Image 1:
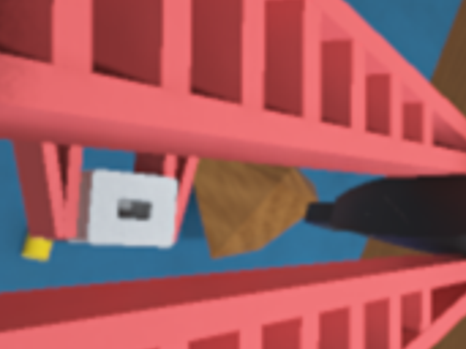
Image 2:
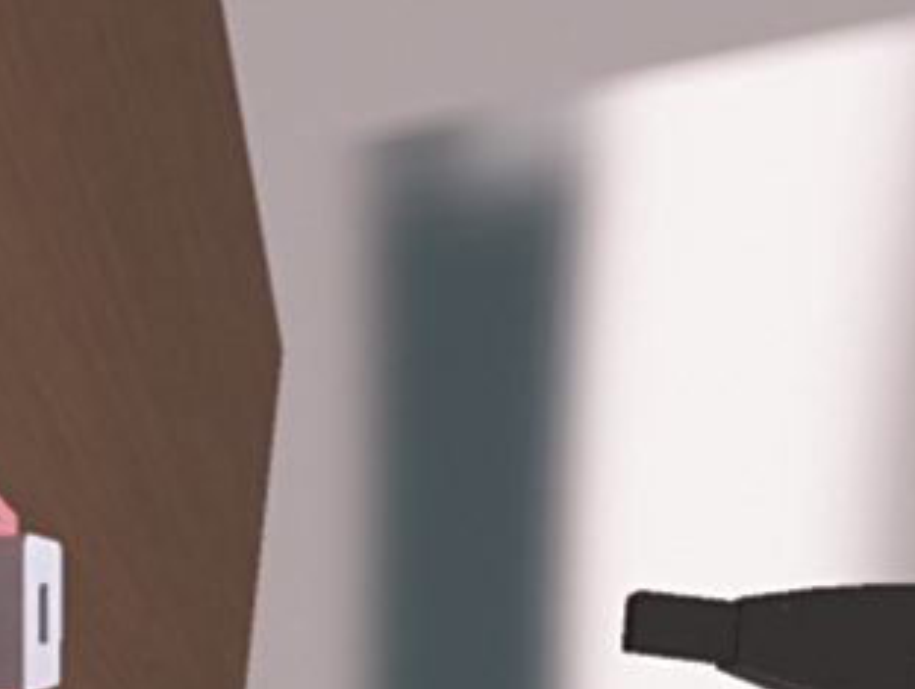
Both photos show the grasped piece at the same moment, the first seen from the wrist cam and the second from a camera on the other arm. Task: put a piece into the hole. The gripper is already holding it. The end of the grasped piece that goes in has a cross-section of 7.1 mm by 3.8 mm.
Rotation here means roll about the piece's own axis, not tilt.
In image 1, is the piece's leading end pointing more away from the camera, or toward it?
Away
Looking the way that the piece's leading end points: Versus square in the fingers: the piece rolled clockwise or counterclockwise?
Clockwise
